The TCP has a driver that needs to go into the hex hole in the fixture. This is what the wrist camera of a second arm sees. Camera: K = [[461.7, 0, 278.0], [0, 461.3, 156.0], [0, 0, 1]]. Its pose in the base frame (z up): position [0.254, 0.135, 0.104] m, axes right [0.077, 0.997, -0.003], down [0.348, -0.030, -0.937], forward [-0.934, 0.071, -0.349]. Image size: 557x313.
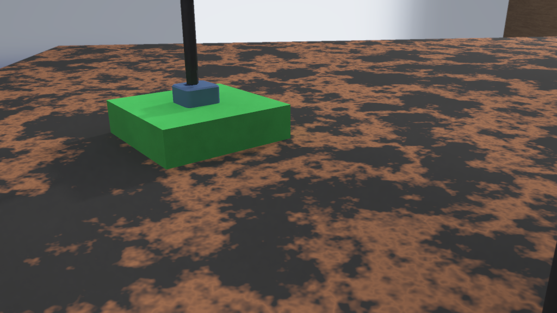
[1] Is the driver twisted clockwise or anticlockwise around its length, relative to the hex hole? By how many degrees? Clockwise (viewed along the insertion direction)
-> Can't tell exactly from this view: somewhere between 6° anticlockwise and 43° anticlockwise. A closer look or another angle would help.

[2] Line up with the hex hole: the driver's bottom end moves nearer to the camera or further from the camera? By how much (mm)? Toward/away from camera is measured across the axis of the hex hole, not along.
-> Unclear from this view: probably between 3 mm nearer and 12 mm further. A closer look or another angle would help.

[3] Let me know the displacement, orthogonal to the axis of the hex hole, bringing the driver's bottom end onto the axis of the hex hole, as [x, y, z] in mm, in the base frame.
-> [-6.9, -3.2, 0.0]

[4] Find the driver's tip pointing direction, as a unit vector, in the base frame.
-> [0.00, 0.00, -1.00]

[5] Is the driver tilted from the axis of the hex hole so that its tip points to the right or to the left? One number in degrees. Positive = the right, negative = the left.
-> 0

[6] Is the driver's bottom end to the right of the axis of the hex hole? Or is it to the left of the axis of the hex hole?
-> Right

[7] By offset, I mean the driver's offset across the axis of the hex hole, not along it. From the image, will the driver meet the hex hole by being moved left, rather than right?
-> Yes

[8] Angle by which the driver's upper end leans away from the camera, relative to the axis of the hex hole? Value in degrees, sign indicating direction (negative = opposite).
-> 0

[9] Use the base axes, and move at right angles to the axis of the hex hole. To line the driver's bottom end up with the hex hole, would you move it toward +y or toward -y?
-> -y

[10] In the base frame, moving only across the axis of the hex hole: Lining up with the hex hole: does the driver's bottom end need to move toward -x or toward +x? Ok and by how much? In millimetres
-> Unclear from this view: somewhere between 9 mm -x and 5 mm +x. I'd look again from closer, or from another side.

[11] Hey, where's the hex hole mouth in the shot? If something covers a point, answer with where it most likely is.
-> (189, 84)

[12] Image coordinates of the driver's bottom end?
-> (192, 84)

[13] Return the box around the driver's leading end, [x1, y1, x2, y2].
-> [187, 83, 197, 85]

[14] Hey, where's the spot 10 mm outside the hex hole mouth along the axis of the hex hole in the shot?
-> (188, 70)

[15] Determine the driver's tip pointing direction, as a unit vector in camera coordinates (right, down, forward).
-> [0.00, 0.94, 0.35]

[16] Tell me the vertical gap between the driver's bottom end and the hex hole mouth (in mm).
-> 2 mm

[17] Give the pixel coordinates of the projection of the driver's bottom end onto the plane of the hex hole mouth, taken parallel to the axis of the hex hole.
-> (192, 86)

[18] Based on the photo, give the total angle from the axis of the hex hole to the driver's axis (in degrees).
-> 0°
